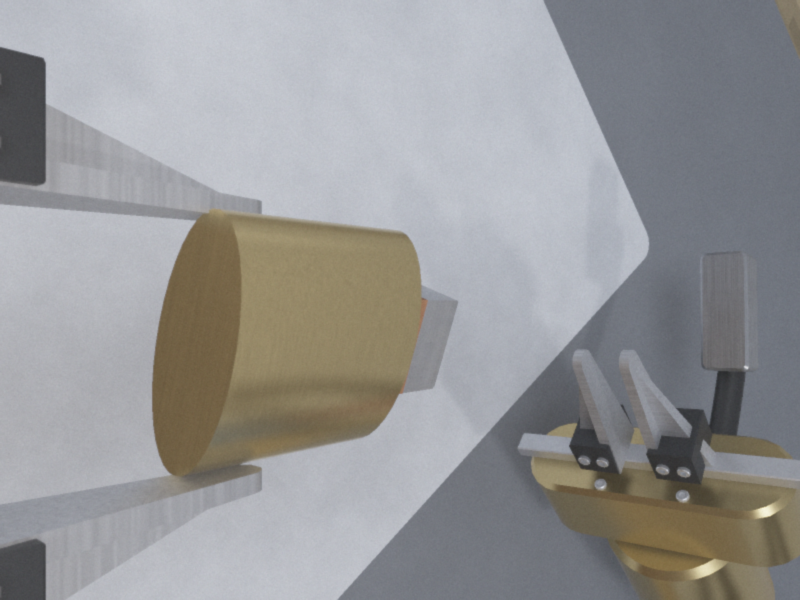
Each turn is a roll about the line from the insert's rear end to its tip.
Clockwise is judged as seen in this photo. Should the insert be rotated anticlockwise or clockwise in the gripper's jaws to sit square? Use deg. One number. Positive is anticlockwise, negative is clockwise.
19
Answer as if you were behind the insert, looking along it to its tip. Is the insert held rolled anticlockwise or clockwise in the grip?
clockwise
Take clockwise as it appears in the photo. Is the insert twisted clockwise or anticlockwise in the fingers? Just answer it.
clockwise
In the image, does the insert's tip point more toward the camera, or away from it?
away
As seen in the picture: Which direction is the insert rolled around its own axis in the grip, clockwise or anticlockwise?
clockwise
